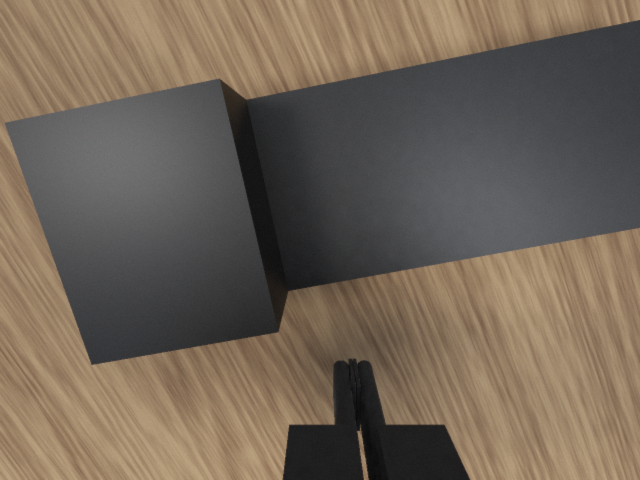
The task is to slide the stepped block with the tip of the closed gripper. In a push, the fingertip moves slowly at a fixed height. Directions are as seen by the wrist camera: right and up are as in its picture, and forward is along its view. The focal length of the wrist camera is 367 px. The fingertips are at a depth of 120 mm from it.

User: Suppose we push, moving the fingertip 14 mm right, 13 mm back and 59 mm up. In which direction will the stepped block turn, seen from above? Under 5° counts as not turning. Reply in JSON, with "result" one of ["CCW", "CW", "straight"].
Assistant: {"result": "CCW"}

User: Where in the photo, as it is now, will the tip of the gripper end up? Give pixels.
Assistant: [405, 194]
